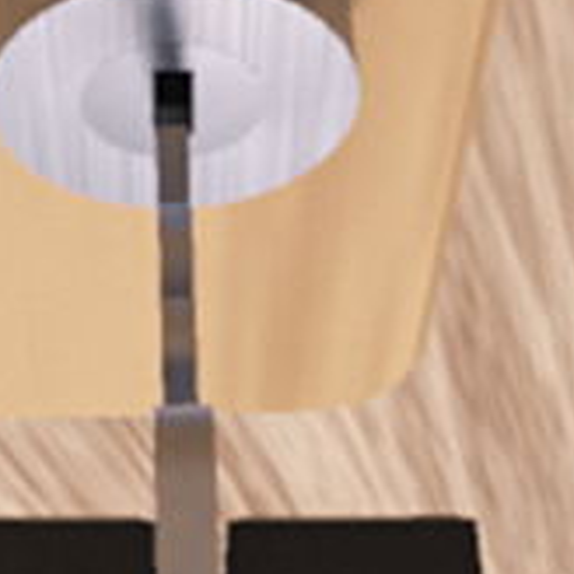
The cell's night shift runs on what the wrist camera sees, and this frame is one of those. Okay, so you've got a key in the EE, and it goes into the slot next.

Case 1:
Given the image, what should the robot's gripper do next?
It's lined up and straight, so push it straight in.
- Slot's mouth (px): (173, 102)
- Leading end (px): (171, 114)
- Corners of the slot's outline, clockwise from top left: (151, 69), (194, 69), (194, 133), (153, 134)
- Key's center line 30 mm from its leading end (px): (184, 543)
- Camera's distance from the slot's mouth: 11.9 cm
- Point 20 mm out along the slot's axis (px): (180, 370)
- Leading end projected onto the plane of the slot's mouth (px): (171, 99)
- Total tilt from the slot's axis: 0°
